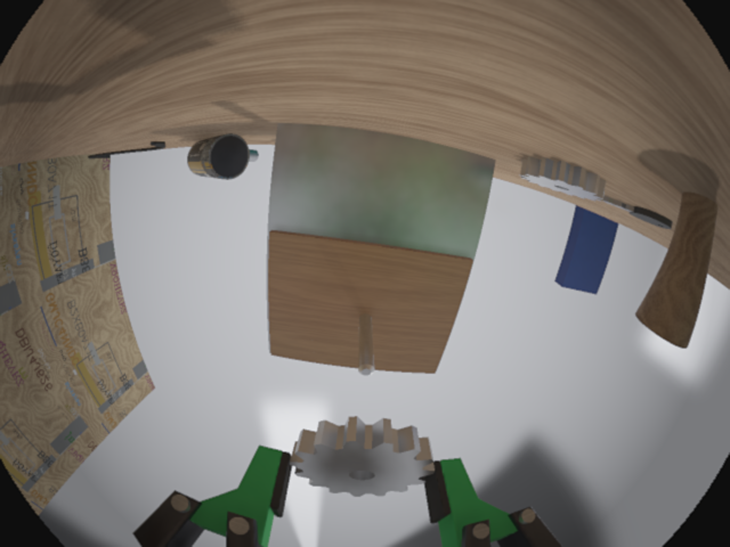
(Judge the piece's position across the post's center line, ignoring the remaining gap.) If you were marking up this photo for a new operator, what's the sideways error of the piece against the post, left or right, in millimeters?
Left, 1.5 mm
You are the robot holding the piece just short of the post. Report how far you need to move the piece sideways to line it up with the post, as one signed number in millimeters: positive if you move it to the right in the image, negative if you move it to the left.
+1.5 mm
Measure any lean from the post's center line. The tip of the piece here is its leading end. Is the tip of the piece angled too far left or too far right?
Too far right
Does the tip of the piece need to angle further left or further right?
Further left
